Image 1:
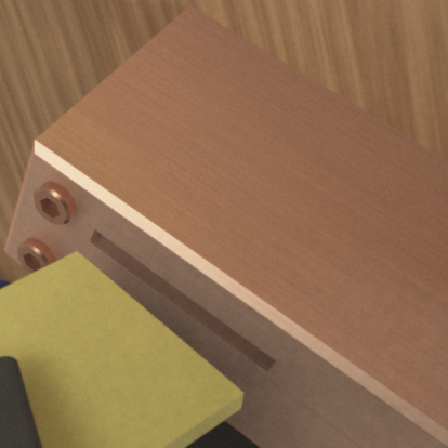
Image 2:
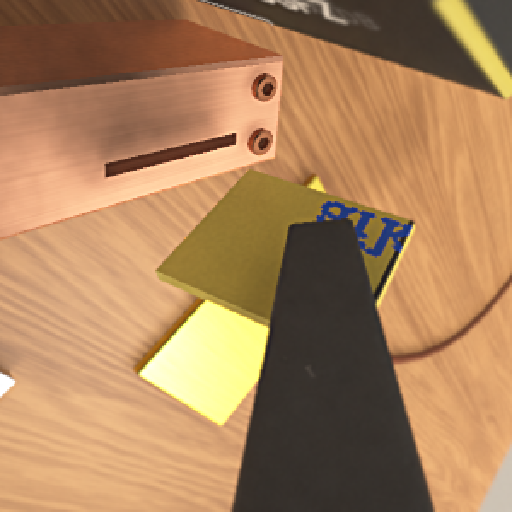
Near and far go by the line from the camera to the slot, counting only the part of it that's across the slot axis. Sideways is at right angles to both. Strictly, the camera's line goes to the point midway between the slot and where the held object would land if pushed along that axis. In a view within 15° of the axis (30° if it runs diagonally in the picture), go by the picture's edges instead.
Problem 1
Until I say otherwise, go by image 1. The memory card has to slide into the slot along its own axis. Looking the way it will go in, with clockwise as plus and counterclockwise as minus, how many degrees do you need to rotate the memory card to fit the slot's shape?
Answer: +19°
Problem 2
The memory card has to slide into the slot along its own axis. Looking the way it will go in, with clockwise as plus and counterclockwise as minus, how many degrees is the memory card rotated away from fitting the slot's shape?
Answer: -19°
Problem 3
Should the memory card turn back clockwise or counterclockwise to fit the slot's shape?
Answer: clockwise
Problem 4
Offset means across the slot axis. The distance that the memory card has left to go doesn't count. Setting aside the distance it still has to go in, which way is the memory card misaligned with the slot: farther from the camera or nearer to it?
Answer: Nearer
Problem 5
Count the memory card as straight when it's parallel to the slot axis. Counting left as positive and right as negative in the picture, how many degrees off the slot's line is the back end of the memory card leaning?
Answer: 18°
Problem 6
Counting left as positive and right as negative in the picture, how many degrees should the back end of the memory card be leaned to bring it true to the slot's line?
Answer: -18°
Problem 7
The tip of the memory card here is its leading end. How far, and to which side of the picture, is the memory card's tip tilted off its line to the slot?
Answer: 18° to the right
